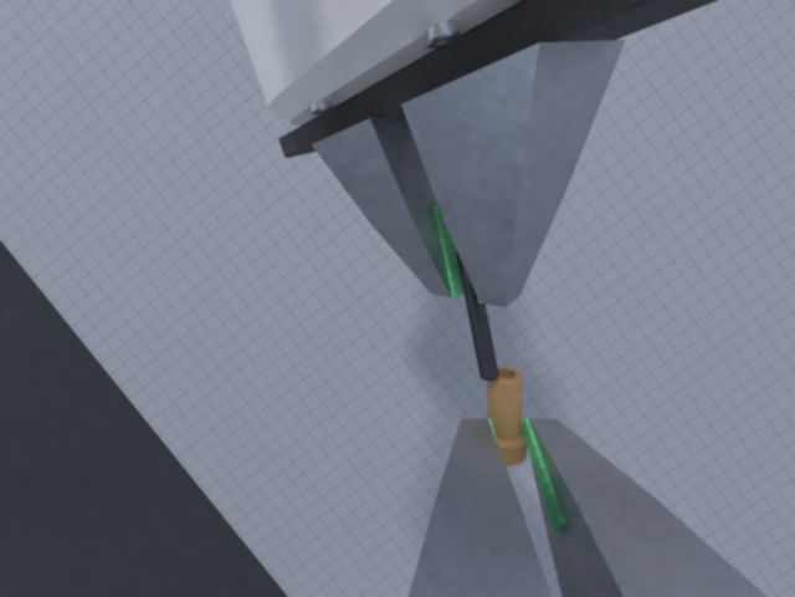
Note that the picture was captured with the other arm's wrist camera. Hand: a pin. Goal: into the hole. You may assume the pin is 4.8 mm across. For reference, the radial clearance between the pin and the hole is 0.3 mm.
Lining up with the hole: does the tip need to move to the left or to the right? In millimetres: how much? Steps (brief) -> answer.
Tip at (490, 379), hole at (504, 373)
Gap along the axis ≈ 0.6 mm
Pushed straight in, it lands at (490, 381)
Its miss has a component of 14.5 px to the left
Scale that way ≈ 4.08 px/mm
Offset = 14.5 / 4.08 = 3.6 mm
Answer: Right, 3.6 mm
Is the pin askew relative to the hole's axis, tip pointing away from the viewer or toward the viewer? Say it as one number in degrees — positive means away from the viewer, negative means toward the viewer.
-10
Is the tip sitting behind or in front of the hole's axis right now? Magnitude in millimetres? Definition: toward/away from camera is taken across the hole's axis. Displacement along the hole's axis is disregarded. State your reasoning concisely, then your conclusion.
Tip at (490, 379), hole at (504, 373)
Gap along the axis ≈ 0.6 mm
Pushed straight in, it lands at (490, 381)
Its miss has a component of 9.0 px toward the viewer
Scale that way ≈ 1.77 px/mm
Offset = 9.0 / 1.77 = 5.1 mm
Answer: In front, 5.1 mm
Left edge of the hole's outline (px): (494, 372)
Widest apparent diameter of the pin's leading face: 13 px
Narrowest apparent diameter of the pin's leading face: 4 px
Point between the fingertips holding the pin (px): (472, 297)
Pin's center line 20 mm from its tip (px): (475, 300)
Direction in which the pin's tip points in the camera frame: [0.19, 0.98, 0.00]
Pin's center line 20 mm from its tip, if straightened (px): (490, 301)
